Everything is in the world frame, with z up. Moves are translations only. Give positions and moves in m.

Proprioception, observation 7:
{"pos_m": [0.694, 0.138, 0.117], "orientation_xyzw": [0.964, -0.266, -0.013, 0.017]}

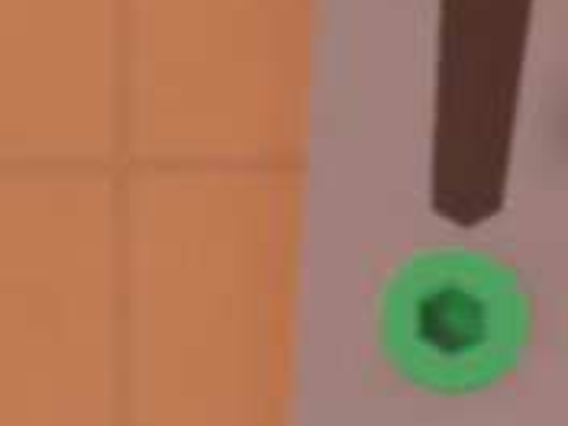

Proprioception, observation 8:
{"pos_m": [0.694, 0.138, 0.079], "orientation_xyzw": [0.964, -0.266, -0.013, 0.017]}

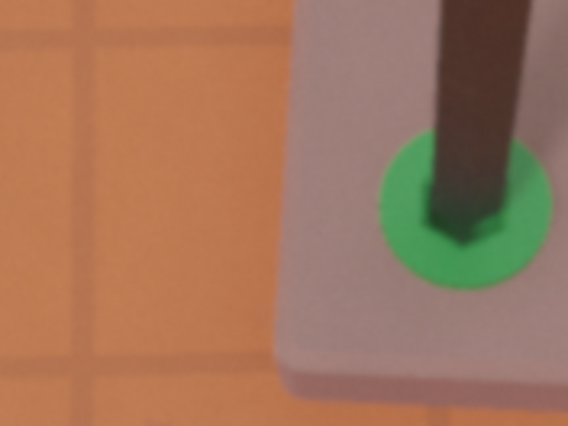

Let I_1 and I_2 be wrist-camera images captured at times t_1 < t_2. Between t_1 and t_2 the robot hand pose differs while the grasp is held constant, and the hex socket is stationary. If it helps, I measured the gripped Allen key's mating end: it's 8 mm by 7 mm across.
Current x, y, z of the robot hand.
[0.694, 0.138, 0.079]
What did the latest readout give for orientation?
[0.964, -0.266, -0.013, 0.017]
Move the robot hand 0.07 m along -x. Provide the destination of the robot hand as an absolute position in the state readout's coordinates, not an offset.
[0.624, 0.138, 0.079]
